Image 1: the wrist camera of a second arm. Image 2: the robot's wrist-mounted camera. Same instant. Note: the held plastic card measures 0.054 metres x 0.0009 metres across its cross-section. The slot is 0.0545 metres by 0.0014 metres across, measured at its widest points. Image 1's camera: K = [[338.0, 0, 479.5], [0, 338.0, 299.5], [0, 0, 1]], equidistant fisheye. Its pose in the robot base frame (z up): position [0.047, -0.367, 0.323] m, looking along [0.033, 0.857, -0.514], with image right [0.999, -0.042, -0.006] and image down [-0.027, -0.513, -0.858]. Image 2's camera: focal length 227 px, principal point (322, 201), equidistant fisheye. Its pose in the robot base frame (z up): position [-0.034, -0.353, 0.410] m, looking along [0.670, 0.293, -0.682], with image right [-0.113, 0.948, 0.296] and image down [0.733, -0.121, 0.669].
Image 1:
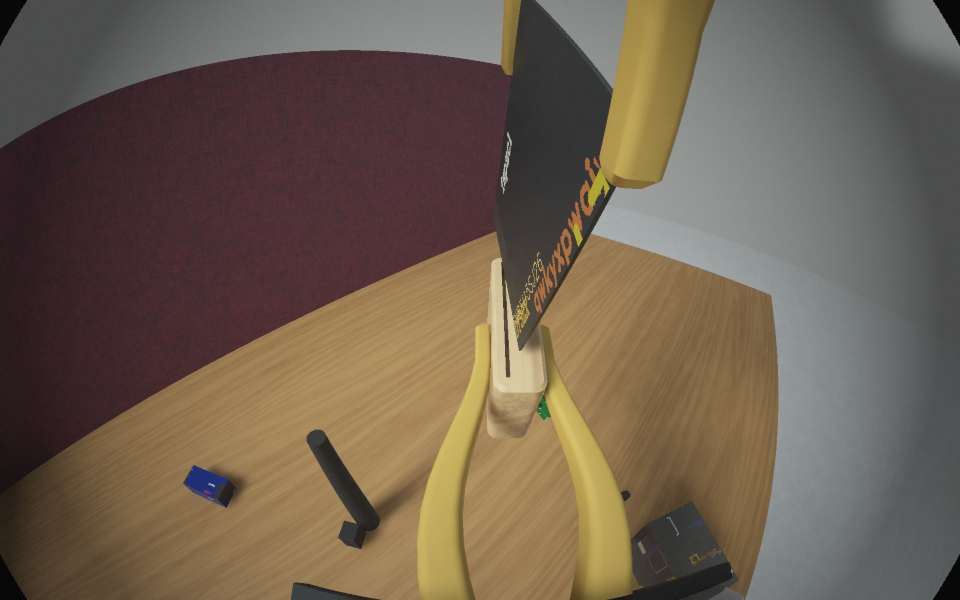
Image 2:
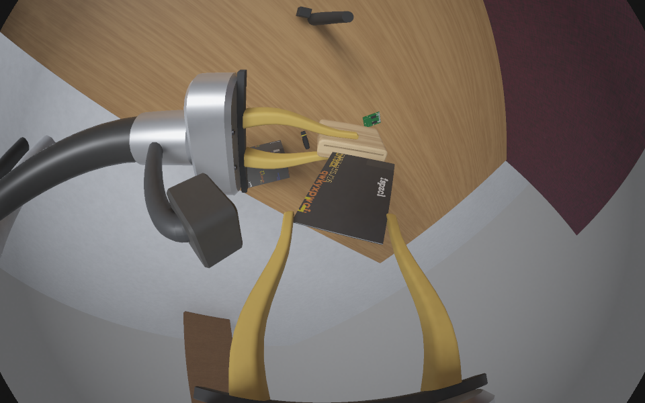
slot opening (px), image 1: (505, 311)
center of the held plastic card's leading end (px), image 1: (506, 277)
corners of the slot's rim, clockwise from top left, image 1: (501, 263), (504, 263), (510, 374), (505, 374)
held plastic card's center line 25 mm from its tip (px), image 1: (516, 237)
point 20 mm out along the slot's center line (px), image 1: (510, 271)
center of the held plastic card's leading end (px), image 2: (363, 157)
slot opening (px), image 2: (354, 150)
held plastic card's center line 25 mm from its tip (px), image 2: (357, 173)
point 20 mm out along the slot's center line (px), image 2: (357, 162)
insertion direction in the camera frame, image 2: [0.00, -0.69, 0.73]
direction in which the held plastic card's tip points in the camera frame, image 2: [0.31, -0.63, 0.71]
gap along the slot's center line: 11.4 mm
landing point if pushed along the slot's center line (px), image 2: (361, 150)
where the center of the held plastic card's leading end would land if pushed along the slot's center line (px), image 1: (503, 298)
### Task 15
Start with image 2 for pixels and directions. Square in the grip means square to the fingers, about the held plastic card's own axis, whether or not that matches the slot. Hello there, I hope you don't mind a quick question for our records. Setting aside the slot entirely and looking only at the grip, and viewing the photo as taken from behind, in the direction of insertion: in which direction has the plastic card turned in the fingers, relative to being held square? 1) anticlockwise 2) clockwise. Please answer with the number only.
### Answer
1
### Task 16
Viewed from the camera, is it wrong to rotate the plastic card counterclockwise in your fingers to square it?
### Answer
Yes
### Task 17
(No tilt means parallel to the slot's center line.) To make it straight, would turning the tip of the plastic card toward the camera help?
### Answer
Yes
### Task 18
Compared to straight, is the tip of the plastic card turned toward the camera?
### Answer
No
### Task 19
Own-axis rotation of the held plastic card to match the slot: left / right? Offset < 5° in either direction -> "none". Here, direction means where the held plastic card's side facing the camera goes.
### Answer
right
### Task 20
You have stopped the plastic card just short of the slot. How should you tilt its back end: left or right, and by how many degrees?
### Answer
Right, 17°
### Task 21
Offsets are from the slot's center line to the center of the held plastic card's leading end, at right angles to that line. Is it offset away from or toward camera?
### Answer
Away
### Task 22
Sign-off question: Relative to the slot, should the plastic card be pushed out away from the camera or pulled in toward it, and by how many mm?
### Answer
In toward the camera, 2.5 mm
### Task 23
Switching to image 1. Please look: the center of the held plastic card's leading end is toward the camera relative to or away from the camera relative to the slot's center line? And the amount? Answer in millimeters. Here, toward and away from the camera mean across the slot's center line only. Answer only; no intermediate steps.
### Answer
away, 6.1 mm
